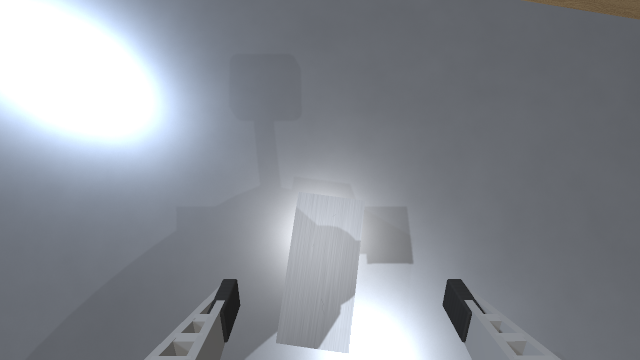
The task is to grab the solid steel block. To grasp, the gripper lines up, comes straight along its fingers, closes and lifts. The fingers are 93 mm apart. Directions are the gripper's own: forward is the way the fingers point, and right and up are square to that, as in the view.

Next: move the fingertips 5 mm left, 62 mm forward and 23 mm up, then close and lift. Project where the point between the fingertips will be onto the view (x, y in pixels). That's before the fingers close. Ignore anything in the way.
(327, 192)

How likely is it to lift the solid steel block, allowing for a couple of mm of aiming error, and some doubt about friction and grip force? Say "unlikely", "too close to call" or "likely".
unlikely

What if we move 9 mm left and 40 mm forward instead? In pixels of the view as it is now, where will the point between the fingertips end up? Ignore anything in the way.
(320, 243)
